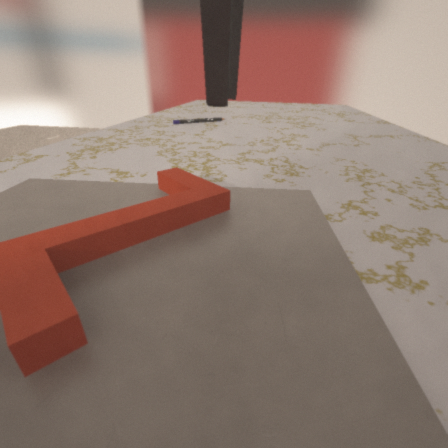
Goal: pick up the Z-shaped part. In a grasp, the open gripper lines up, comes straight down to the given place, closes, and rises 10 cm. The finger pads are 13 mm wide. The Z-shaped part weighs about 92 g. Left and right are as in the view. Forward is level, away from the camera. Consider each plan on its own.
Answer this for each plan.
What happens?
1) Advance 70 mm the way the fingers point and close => It slips out as the fingers close.
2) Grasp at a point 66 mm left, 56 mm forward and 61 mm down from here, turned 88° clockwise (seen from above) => The fingers miss it, and close on air.
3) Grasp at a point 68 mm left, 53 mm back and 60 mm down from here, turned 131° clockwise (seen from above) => The fingers miss it, and close on air.
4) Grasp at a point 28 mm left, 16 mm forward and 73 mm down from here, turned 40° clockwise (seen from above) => It's held firmly, and lifts cleanly.
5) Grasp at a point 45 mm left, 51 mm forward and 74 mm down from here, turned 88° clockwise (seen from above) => It slips out as the fingers close.
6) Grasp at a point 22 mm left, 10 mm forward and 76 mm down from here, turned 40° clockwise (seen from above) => It's held firmly, and lifts cleanly.
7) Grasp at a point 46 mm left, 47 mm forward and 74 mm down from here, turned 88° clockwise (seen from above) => It slips out as the fingers close.
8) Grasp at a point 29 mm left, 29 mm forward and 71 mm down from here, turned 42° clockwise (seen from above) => It's held firmly, and lifts cleanly.
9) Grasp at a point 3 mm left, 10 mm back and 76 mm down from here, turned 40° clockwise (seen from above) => A finger hits the Z-shaped part on the way in.
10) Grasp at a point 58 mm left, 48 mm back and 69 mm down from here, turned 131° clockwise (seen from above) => It's held firmly, and lifts cleanly.
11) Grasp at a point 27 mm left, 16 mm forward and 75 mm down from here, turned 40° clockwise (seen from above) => It's held firmly, and lifts cleanly.
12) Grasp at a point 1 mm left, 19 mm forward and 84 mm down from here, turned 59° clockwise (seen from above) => A finger hits the Z-shaped part on the way in.
